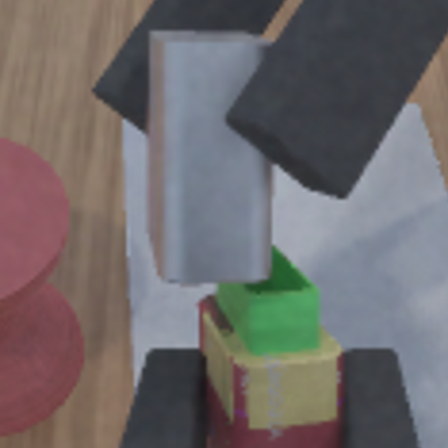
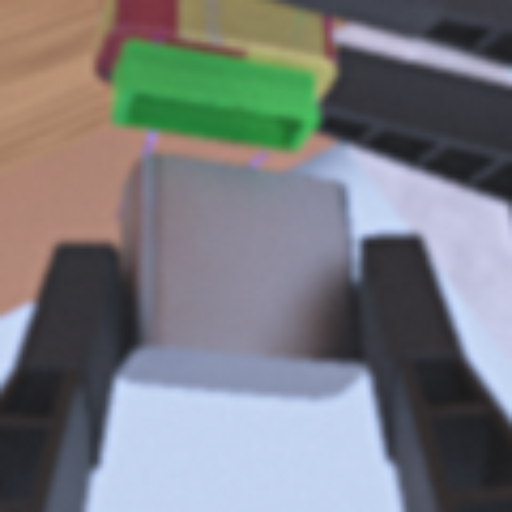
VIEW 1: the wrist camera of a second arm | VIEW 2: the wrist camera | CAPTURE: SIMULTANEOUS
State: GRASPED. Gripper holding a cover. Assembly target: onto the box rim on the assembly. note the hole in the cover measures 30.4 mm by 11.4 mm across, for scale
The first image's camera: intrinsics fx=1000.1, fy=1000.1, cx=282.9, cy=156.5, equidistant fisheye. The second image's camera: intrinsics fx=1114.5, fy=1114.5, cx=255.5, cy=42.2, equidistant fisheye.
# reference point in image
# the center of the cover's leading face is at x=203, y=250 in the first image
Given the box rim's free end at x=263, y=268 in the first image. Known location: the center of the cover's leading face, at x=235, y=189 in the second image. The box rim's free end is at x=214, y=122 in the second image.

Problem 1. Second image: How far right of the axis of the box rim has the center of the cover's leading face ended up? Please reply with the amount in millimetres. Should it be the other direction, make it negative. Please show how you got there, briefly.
Leading end at x=235, y=189, box rim at x=214, y=122
Gap along the axis ≈ 5.1 mm
Pushed straight on, it lands at x=235, y=161
Its miss has a component of 21.3 px right
Scale that way ≈ 6.68 px/mm
Offset = 21.3 / 6.68 = 3.2 mm
Answer: 3.2
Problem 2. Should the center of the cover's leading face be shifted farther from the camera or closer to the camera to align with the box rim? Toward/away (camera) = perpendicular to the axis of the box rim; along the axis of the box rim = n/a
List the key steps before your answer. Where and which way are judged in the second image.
The second image: leading end at x=235, y=189, box rim at x=214, y=122
The first image: leading end at x=203, y=250, box rim at x=263, y=268
Let g be the gap along the axis, d the offset away from the second image's camera, and s the offset to the right in the second image
s ≈ 3.2 mm
In the second image it looks 10.2 mm out along the axis: 0.85 g + 0.53 d - 0.01 s = 10.2
In the first image it looks -8.4 mm across the axis (right is positive): -0.88 d + 0.48 s = -8.4
Solving: g = 5.0 mm, d = 11.3 mm
Answer: Closer
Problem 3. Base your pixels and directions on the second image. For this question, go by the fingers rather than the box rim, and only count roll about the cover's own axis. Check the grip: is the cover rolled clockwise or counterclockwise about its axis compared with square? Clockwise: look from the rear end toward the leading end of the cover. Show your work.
Across its leading end, its midline runs from x=128, y=173 to x=336, y=204
Square in the fingers, that would run from x=125, y=194 to x=345, y=184
So it's rolled about 21° clockwise
Answer: Clockwise
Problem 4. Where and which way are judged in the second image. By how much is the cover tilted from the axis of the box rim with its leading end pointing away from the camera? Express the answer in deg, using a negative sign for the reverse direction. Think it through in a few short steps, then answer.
Leading end at x=235, y=189
30 mm back along its center line: x=243, y=374
If it were straight, that would be at x=236, y=377
The difference has a component of 2.6 px closer to the camera
At about 2.27 px/mm, that's 2.6 / 2.27 = 1.1 mm
Its rear end leans asin(1.1 / 30) = 2° that way, so its leading end points farther from the camera
Answer: 2
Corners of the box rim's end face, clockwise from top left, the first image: x=213, y=248, x=274, y=244, x=322, y=292, x=249, y=298
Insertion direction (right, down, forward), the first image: [0.02, 0.99, 0.15]
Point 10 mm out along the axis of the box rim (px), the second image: x=213, y=182
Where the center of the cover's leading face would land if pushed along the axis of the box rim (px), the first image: x=204, y=285
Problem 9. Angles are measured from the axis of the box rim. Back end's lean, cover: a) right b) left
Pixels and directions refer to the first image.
a
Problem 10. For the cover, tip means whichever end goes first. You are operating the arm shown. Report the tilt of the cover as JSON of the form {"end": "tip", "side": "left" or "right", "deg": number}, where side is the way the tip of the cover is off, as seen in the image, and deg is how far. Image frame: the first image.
{"end": "tip", "side": "left", "deg": 3}
